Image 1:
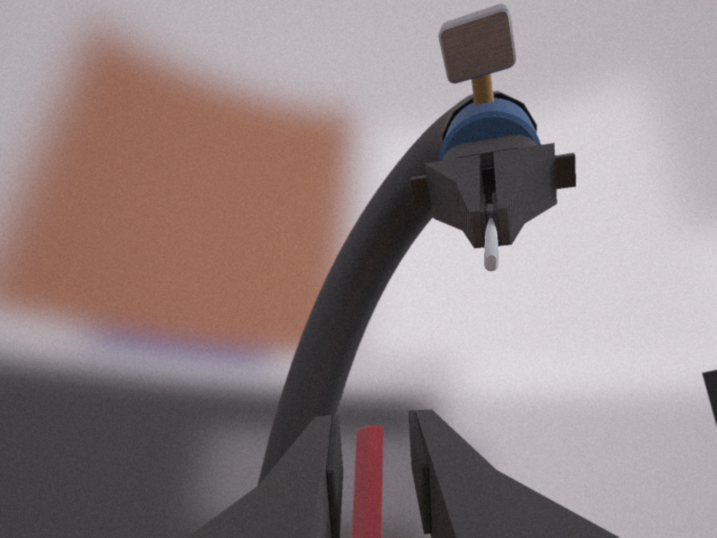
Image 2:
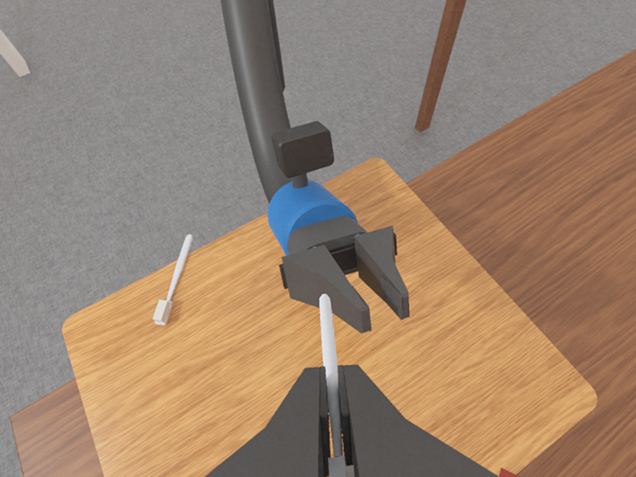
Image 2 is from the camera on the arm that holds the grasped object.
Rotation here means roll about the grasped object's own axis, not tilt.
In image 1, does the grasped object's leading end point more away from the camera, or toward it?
toward

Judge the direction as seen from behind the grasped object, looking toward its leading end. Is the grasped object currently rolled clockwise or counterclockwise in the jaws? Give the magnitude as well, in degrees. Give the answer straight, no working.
counterclockwise, 6°

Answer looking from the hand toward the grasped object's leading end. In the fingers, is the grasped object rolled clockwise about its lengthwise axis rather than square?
no
